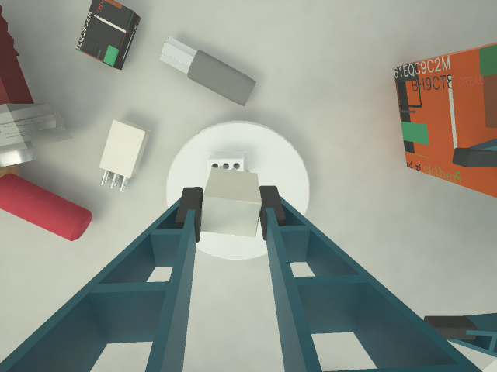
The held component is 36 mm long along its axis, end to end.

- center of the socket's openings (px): [226, 171]
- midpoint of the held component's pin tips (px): [233, 176]
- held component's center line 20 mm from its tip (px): [231, 196]
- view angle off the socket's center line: 12°
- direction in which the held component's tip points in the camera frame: [-0.02, -0.36, 0.93]
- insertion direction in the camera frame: [-0.06, -0.26, 0.96]
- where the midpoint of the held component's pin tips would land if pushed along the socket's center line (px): [232, 163]
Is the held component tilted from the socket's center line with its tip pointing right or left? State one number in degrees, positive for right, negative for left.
2
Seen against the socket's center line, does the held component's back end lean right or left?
left
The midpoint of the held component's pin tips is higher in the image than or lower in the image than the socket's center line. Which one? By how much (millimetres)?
3.8 mm higher
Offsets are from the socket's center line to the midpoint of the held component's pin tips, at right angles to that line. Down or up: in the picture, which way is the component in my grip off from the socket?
up
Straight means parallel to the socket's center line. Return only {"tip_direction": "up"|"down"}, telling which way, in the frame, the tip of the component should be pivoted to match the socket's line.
{"tip_direction": "down"}
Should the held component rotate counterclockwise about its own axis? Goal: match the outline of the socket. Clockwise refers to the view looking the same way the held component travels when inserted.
yes
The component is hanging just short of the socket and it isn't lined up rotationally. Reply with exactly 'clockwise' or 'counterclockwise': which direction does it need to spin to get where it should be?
counterclockwise
